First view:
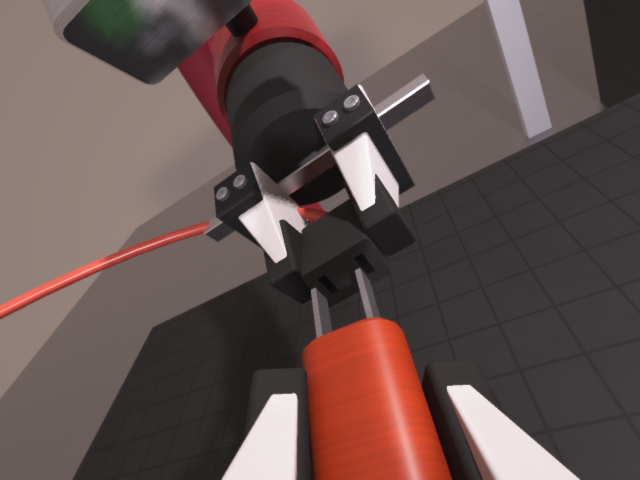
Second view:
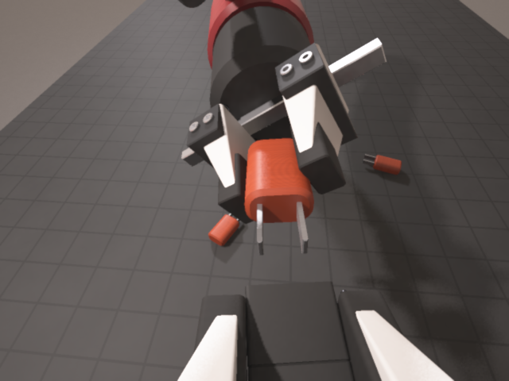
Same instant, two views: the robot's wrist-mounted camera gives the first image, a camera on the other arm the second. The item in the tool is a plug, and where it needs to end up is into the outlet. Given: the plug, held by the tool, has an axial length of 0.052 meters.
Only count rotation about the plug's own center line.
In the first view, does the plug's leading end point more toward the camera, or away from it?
away
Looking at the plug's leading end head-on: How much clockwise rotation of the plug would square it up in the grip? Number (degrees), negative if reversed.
-28
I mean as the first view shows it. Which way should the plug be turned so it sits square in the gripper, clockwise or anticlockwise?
clockwise
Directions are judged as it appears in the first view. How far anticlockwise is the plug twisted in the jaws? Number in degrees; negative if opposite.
28
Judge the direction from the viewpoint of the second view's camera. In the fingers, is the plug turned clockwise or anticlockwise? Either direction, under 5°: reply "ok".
clockwise
